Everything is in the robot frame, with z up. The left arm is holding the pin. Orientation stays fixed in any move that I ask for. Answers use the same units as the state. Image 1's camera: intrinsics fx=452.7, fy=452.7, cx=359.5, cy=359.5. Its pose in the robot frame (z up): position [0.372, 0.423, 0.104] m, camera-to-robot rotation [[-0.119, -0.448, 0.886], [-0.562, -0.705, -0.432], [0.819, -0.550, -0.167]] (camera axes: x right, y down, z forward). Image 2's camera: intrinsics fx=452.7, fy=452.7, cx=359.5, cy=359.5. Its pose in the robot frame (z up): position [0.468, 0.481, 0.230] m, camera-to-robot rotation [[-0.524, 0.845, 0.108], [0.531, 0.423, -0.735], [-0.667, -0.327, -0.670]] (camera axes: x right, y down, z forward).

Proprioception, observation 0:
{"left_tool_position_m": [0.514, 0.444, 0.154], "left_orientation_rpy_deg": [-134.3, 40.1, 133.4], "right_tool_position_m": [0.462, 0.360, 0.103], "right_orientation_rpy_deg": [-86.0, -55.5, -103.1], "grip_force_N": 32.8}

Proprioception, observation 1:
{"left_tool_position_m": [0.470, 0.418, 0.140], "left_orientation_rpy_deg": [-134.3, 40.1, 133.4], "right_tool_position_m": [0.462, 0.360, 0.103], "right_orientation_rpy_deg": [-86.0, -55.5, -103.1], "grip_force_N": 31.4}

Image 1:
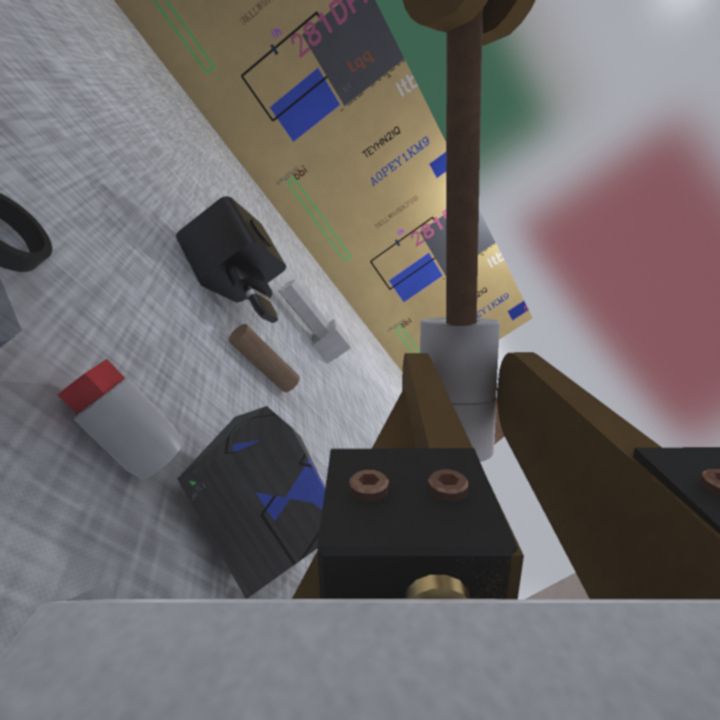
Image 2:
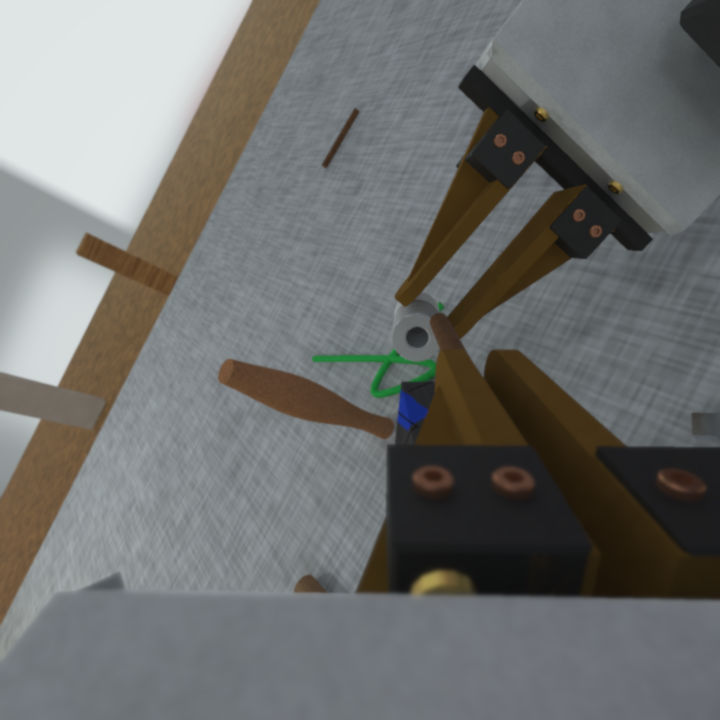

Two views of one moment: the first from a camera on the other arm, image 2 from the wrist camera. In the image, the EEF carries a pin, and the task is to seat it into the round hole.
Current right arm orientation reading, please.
[-86.0, -55.5, -103.1]
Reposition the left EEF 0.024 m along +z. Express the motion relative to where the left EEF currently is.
[0.000, 0.000, 0.024]
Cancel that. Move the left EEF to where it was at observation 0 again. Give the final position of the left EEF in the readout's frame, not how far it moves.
[0.514, 0.444, 0.154]
